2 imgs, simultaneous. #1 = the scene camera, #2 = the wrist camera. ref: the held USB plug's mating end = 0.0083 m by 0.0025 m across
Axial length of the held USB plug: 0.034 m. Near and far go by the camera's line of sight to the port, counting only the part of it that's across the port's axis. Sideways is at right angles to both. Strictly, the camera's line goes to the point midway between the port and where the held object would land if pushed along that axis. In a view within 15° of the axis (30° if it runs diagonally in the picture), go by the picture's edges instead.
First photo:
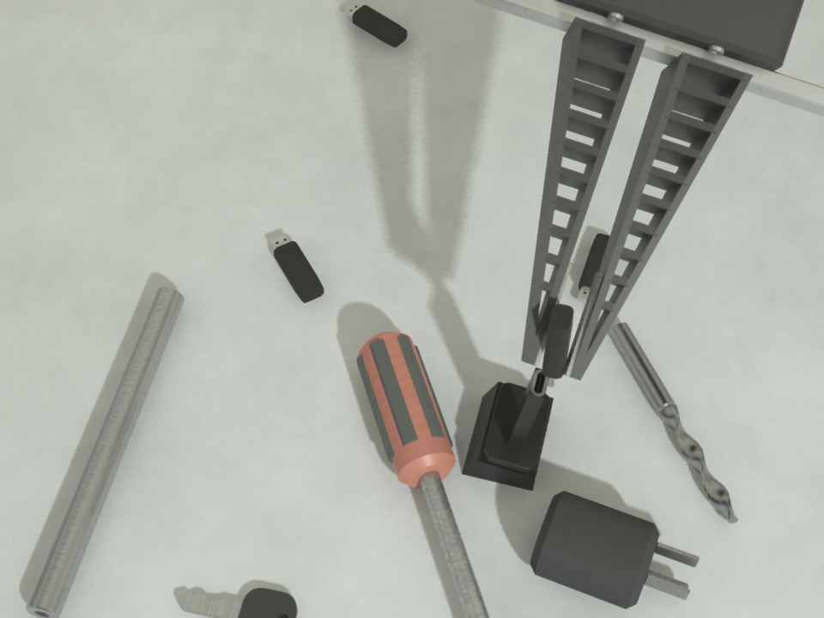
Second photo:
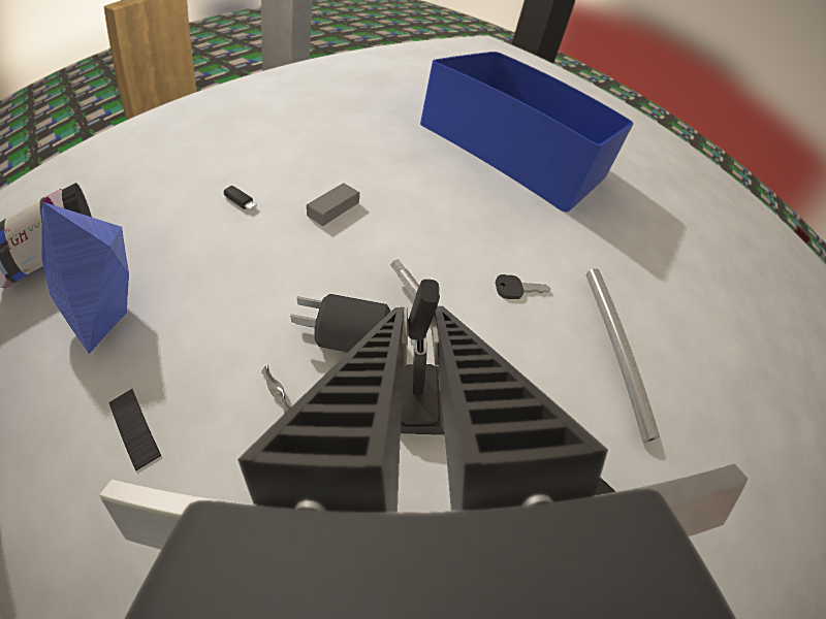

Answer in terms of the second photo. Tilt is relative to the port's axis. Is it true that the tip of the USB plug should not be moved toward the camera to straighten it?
No

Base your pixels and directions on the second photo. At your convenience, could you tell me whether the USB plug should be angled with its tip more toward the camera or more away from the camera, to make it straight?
Toward

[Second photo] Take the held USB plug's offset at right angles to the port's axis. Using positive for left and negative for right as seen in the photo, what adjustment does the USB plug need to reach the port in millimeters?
-3.2 mm

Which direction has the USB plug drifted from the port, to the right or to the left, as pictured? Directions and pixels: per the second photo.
It has drifted to the left.

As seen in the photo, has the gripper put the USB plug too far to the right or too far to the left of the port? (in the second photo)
It has put it too far to the left.

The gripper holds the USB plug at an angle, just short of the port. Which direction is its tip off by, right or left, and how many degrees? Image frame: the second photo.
Left, 8.9 degrees
